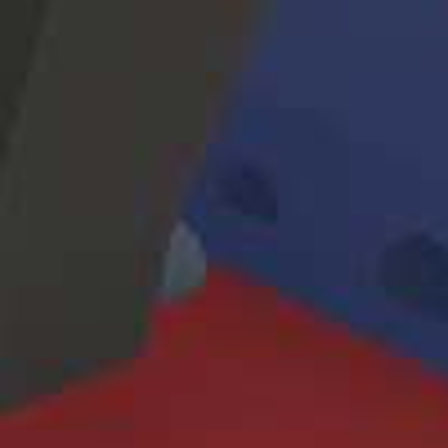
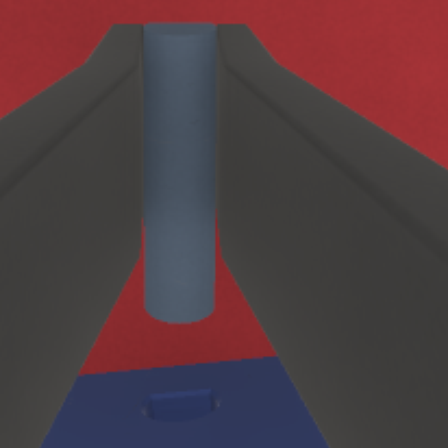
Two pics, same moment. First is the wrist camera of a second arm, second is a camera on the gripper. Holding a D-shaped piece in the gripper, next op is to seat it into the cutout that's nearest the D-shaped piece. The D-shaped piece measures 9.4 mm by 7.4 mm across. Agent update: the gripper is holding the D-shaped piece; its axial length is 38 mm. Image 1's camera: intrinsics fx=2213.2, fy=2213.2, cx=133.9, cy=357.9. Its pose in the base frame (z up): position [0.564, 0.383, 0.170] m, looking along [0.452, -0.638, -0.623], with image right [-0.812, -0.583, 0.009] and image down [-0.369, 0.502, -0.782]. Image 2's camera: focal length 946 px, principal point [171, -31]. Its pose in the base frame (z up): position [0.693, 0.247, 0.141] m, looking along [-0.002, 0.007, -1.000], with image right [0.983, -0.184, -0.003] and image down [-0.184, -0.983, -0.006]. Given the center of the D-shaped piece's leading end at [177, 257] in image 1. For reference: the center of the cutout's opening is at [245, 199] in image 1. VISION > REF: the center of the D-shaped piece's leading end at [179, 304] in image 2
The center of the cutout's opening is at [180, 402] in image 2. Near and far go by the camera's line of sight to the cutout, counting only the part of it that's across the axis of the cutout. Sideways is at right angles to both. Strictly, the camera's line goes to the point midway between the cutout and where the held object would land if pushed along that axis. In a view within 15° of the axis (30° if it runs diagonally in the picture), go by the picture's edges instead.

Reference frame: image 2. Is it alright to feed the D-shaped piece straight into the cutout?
Not yet. Tilt the D-shaped piece's back end 5° left and 10° farther from the camera, pivoting on its tip. Shift the D-shaped piece 1.1 mm left and 2.8 mm closer to the camera. Then slide it straight in.
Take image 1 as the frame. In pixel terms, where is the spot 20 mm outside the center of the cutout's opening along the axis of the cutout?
[139, 271]
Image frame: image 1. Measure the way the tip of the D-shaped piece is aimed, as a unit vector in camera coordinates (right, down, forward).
[0.71, -0.29, 0.64]
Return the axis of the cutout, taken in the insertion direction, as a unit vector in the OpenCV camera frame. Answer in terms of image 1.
[0.65, -0.47, 0.60]
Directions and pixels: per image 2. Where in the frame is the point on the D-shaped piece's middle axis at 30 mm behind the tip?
[179, 89]
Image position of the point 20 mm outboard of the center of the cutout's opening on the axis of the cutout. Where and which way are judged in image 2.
[165, 250]
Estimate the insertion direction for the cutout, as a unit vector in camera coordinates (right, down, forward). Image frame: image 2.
[0.10, 1.00, -0.01]
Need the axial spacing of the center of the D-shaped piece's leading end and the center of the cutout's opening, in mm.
11.8 mm
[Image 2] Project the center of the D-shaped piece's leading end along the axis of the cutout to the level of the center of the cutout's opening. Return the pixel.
[188, 392]
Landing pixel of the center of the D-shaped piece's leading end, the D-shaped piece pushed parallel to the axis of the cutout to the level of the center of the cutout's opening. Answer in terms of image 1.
[238, 215]
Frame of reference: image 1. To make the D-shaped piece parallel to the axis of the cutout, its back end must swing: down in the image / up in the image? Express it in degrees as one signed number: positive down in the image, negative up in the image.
11
